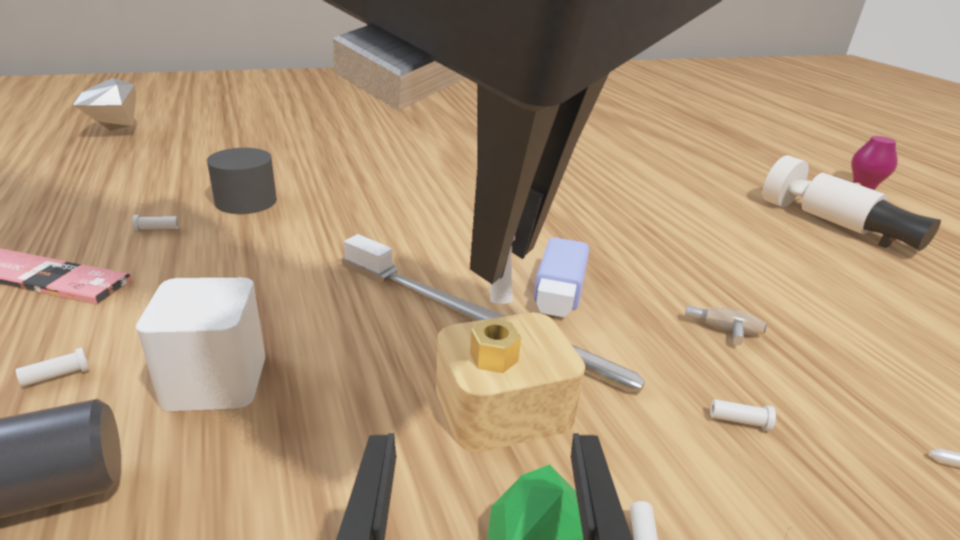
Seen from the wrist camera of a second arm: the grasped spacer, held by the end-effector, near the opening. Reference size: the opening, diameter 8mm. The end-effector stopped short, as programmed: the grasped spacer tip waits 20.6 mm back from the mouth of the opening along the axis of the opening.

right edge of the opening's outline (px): [509, 333]
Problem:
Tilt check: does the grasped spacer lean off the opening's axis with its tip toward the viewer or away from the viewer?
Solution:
toward
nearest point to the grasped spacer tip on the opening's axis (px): [501, 276]
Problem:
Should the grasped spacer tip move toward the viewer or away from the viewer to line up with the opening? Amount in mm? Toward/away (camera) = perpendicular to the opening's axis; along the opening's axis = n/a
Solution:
away, 12.3 mm
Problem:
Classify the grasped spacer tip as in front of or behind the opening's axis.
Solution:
in front
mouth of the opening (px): [496, 332]
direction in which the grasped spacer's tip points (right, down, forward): [0.04, 0.96, 0.26]
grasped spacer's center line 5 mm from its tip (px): [501, 282]
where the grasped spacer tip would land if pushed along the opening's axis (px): [496, 357]
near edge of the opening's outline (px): [495, 339]
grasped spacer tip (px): [501, 300]
